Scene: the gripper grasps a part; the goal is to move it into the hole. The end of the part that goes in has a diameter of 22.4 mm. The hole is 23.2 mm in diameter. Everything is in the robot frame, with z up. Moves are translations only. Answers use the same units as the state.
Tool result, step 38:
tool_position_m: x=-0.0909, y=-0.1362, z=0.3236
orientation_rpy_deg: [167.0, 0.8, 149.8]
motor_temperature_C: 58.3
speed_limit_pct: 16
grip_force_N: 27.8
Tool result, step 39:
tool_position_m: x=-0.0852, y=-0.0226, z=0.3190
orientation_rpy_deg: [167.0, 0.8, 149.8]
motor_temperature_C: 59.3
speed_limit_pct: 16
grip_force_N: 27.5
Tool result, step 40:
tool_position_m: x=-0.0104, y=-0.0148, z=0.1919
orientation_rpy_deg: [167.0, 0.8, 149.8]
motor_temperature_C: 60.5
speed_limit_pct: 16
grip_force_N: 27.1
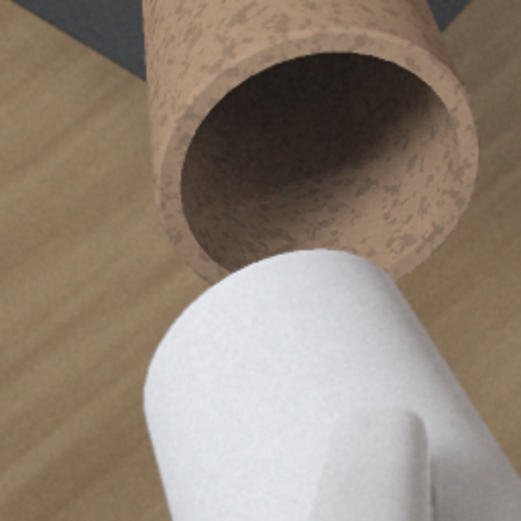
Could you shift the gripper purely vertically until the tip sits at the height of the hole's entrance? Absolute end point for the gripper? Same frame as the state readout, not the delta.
x=-0.0104, y=-0.0148, z=0.1812
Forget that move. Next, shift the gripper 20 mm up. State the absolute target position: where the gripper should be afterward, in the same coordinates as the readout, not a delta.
x=-0.0104, y=-0.0148, z=0.2119
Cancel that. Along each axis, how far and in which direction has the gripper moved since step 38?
x=0.0805, y=0.1214, z=-0.1317
